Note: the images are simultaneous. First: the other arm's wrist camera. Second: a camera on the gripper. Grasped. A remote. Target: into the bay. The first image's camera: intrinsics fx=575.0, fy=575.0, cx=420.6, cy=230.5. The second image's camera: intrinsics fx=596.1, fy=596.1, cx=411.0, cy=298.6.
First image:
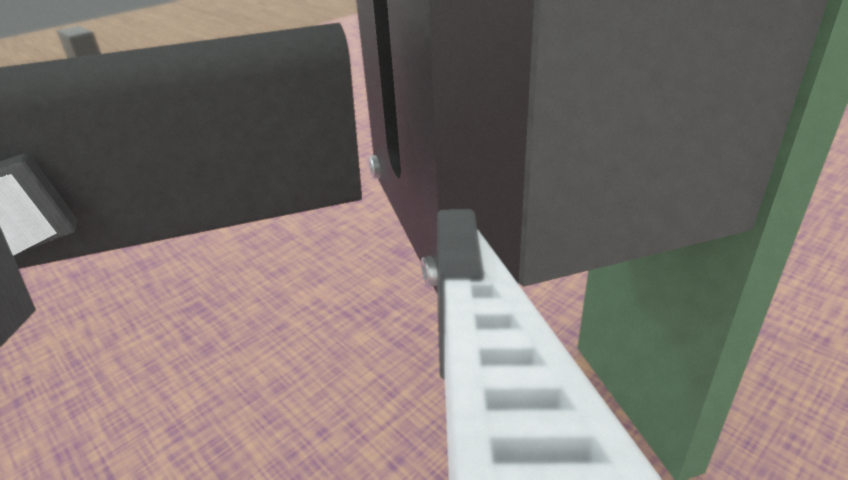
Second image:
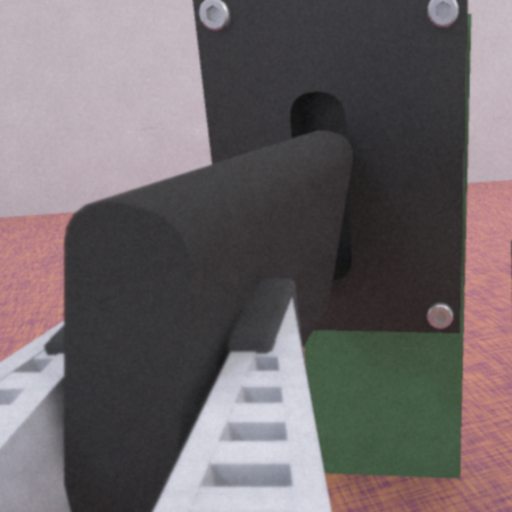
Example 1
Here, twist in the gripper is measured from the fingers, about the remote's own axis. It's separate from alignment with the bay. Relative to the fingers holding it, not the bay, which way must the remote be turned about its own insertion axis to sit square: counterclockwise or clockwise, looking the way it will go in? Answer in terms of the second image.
Counterclockwise

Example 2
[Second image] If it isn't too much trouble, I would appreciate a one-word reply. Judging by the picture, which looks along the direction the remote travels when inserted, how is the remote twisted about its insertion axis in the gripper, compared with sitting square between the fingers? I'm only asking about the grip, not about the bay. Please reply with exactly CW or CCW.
CW

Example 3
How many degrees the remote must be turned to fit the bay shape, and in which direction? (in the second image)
12° counterclockwise

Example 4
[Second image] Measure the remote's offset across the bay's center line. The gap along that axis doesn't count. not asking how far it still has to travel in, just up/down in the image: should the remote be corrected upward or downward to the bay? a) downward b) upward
b

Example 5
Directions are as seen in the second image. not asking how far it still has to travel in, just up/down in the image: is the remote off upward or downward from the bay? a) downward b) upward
a

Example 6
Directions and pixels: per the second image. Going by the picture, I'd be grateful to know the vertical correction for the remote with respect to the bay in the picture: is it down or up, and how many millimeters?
Up, 7.5 mm
